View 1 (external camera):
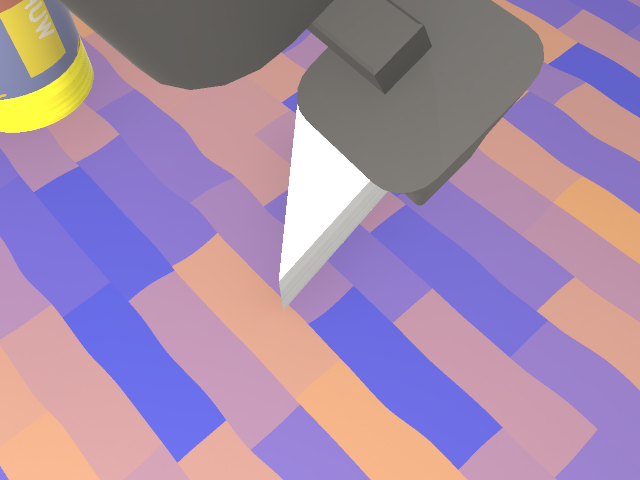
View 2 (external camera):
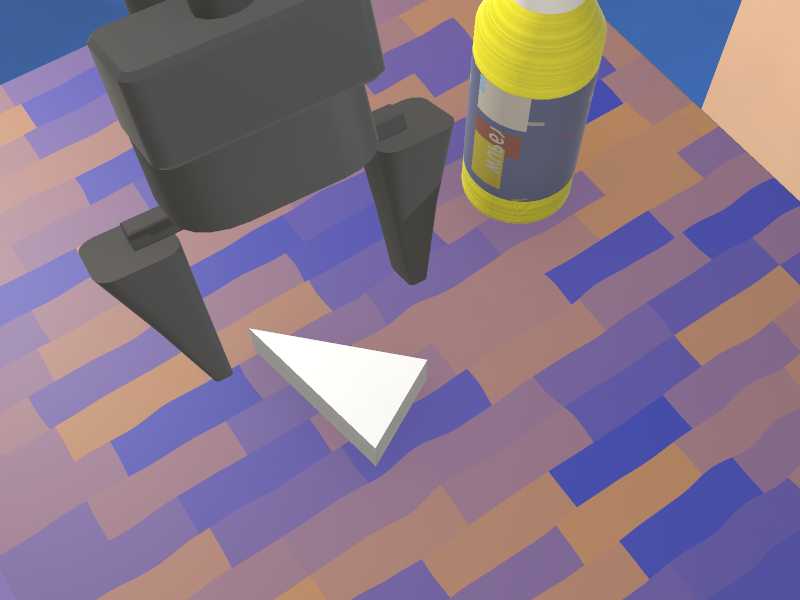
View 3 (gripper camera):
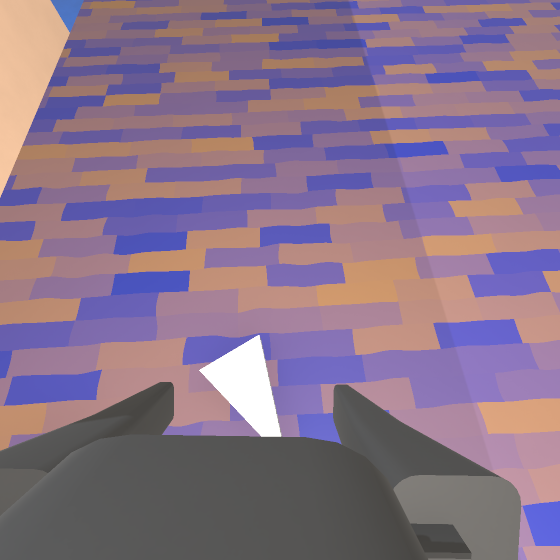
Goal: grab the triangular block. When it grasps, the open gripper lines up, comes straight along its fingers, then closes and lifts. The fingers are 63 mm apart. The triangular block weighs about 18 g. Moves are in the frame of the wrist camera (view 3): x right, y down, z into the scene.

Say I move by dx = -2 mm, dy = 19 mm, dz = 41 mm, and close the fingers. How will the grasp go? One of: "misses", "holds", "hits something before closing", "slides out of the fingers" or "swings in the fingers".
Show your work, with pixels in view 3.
Open fingertips: [200, 400] and [314, 402]
Their height above the table: 11 mm
Way in: clear.
The fingers overlap it by 9 mm from their tips.
Width at the pads: 26 mm
Once gripped, the pads press on it about 15° from head-on.
Weight: about 18 g
Center of mass: [248, 385]
The pads can hold that.
Answer: holds

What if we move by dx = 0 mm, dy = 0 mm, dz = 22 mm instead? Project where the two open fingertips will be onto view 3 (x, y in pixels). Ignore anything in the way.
[192, 379] and [323, 381]

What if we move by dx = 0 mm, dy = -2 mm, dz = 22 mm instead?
[192, 374] and [323, 376]

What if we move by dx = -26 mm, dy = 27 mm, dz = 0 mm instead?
[107, 468] and [266, 470]

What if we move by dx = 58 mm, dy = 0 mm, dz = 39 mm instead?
[310, 367] and [425, 368]

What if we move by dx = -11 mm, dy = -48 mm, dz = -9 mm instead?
[133, 280] and [307, 282]

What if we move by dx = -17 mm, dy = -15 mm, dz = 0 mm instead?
[131, 361] and [290, 363]

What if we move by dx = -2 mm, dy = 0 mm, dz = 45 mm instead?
[202, 363] and [313, 365]

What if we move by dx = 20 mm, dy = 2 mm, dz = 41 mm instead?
[241, 369] and [354, 370]
